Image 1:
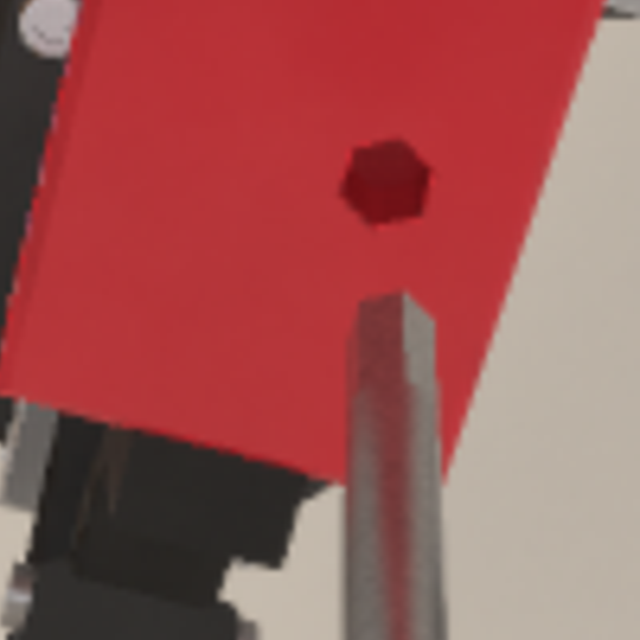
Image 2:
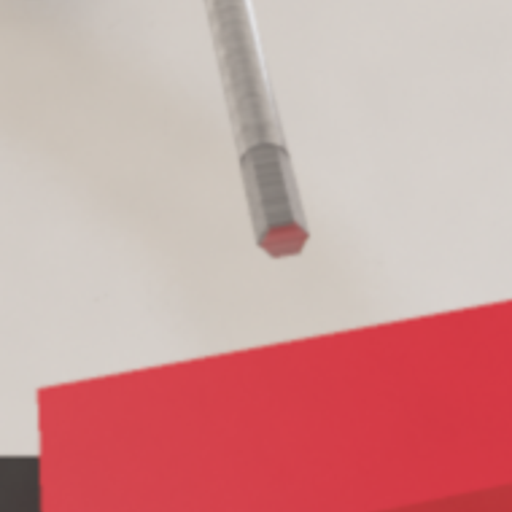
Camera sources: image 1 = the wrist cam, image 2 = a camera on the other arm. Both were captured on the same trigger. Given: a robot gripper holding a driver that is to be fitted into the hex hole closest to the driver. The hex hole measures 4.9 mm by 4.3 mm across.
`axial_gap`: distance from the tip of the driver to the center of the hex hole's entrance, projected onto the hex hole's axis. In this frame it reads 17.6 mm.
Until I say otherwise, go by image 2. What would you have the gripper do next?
It's lined up and straight, so slide it straight in.
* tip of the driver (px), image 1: (390, 329)
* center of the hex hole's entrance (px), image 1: (386, 184)
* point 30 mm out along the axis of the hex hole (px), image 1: (391, 445)
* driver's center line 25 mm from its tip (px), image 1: (394, 585)
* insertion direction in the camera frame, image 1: [-0.02, -0.61, 0.79]
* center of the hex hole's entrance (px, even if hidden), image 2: (322, 406)
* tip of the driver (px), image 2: (283, 241)
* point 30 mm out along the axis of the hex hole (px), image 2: (262, 146)
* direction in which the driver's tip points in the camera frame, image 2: [0.26, 0.73, -0.63]
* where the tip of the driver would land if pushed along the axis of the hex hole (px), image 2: (321, 405)
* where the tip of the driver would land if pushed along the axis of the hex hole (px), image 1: (387, 185)
